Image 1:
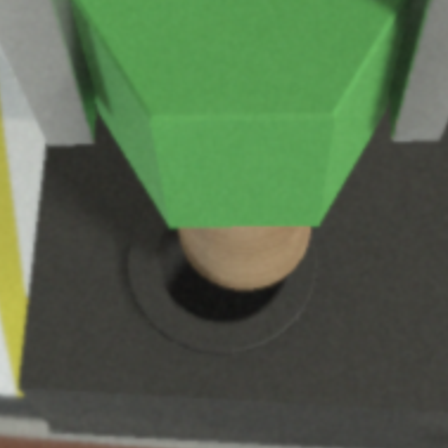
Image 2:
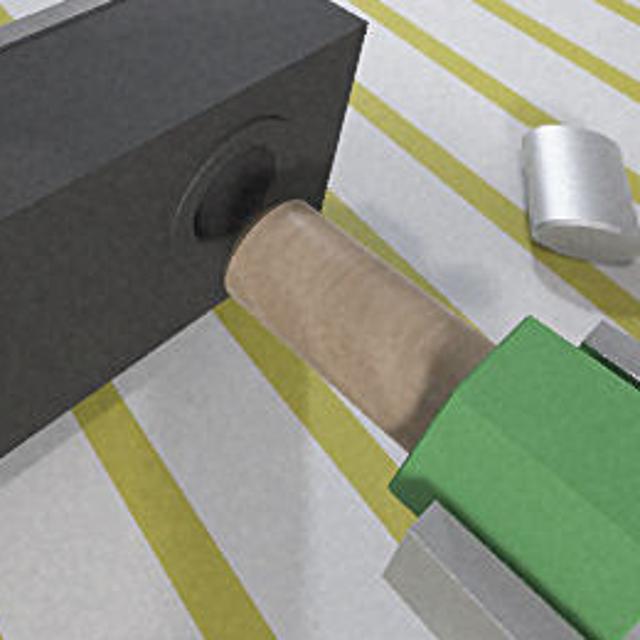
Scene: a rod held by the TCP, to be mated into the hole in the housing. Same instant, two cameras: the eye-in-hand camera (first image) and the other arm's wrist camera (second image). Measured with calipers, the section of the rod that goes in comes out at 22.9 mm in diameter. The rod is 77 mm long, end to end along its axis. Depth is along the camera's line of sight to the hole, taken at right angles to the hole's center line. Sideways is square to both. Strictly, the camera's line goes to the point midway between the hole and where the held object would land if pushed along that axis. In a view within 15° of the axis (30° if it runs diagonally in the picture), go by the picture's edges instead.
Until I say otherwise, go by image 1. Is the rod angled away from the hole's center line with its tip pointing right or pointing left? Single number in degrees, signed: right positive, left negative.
0
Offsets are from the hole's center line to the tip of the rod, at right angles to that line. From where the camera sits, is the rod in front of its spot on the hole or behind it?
behind
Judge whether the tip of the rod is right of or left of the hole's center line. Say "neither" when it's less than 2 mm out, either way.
right
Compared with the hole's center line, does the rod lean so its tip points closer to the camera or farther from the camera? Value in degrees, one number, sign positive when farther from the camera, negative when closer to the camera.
1
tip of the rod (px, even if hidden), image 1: (244, 231)
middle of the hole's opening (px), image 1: (222, 260)
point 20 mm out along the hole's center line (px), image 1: (219, 219)
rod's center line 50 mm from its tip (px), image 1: (242, 96)
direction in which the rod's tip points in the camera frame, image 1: [0.00, 0.25, 0.97]
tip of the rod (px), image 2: (260, 243)
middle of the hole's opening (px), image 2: (237, 195)
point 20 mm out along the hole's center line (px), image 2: (312, 255)
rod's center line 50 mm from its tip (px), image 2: (488, 428)
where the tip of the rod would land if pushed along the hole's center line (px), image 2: (222, 211)
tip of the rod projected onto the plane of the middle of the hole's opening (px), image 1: (244, 252)
